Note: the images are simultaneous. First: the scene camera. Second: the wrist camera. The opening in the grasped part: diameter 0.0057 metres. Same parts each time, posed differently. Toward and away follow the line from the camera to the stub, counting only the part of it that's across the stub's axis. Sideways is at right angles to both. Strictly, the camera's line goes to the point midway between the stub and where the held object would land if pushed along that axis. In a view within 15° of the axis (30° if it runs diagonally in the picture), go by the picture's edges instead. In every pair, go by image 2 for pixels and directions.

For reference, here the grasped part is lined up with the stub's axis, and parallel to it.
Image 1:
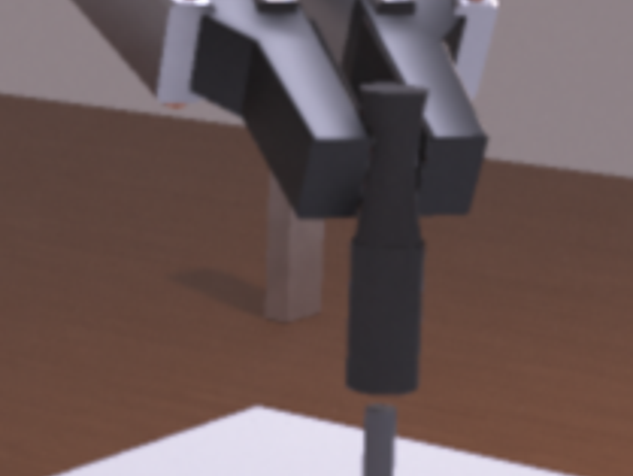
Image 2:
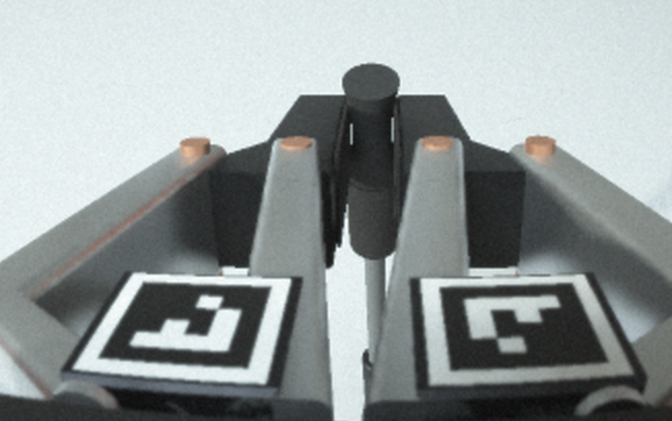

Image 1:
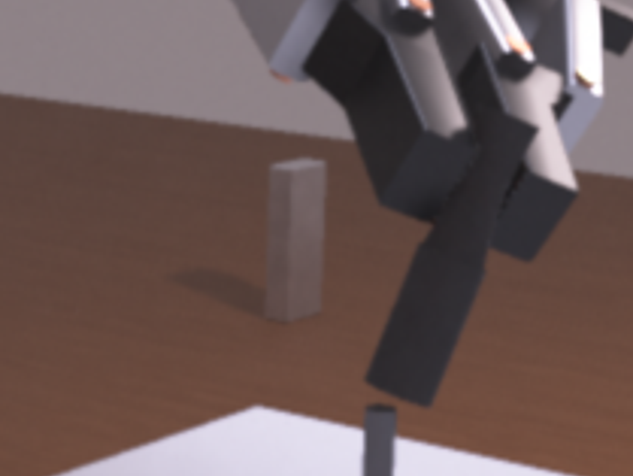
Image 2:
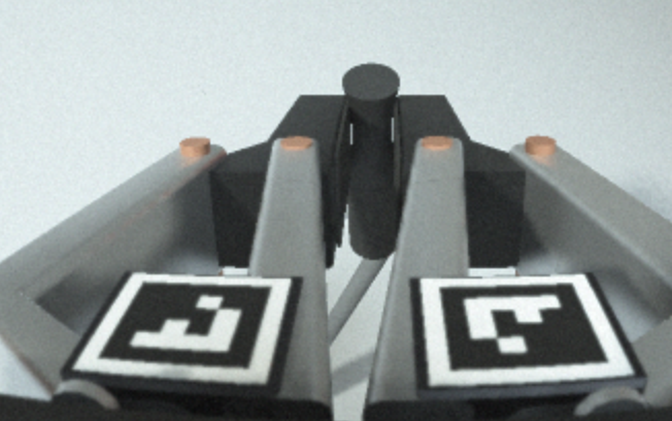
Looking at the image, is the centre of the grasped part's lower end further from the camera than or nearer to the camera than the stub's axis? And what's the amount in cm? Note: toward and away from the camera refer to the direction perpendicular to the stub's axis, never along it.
0.1 cm nearer

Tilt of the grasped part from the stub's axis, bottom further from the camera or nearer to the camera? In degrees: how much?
10 deg further
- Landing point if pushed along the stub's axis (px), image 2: (371, 245)

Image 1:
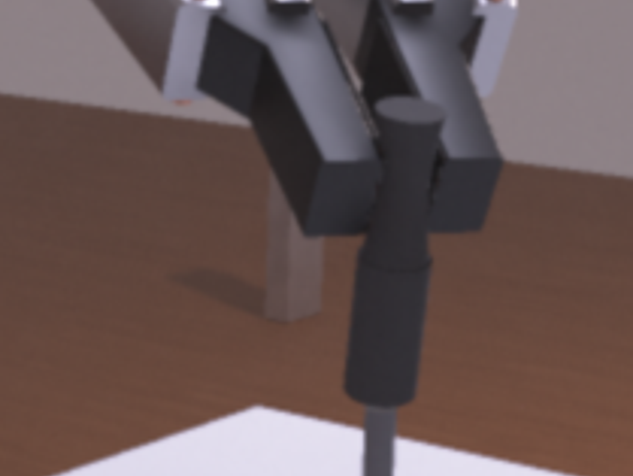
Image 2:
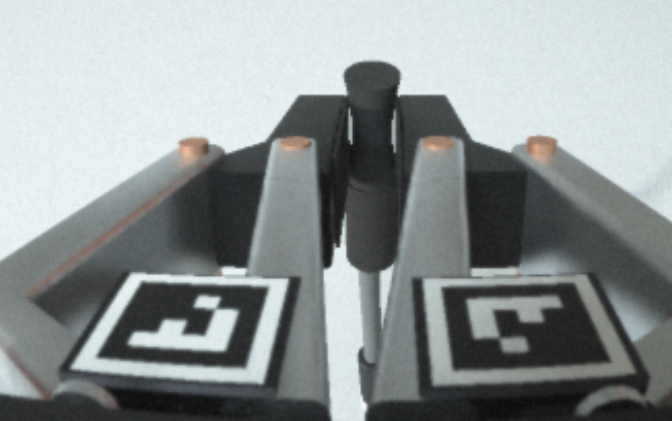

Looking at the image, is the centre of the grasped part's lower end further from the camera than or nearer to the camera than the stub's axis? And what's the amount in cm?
0.1 cm further

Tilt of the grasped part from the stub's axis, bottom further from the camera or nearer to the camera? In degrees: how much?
13 deg nearer
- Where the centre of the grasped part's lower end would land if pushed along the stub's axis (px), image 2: (371, 261)

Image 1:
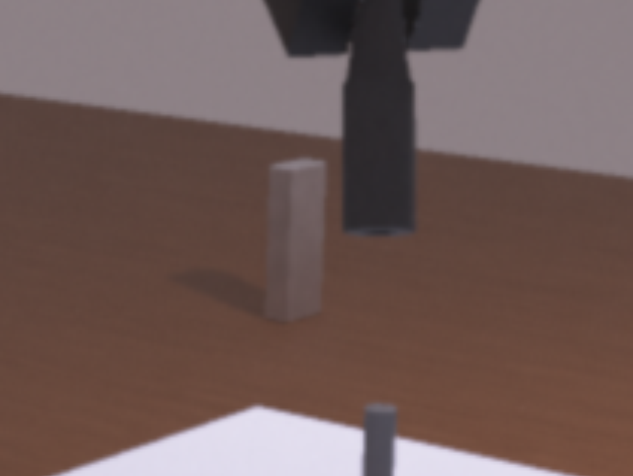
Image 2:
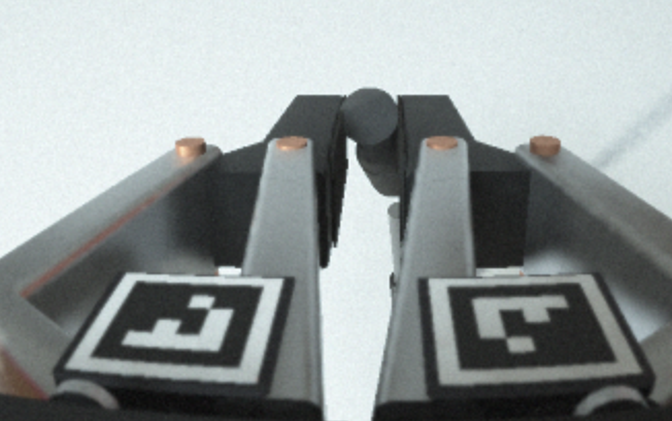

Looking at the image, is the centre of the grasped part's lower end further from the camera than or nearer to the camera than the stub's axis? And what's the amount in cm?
0.4 cm nearer

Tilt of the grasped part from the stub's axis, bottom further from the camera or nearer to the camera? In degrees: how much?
17 deg further
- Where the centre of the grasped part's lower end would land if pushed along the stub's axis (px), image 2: (397, 223)
